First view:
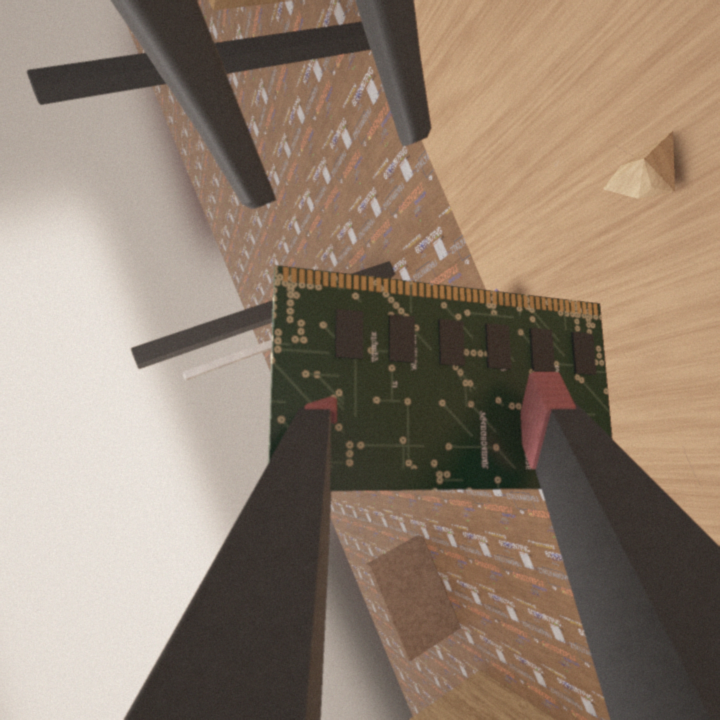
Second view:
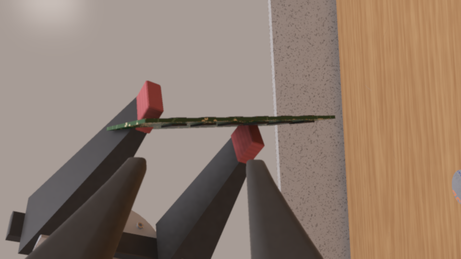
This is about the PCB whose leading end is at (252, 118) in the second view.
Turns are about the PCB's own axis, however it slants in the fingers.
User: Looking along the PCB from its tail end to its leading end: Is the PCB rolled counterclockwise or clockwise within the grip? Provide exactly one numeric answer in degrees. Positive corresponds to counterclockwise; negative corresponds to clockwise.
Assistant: -18
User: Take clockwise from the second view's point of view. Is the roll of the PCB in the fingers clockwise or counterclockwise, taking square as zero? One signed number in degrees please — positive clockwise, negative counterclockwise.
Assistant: -18
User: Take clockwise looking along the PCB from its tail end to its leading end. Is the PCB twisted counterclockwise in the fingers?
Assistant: no
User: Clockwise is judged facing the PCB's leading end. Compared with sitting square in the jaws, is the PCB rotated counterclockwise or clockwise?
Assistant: counterclockwise
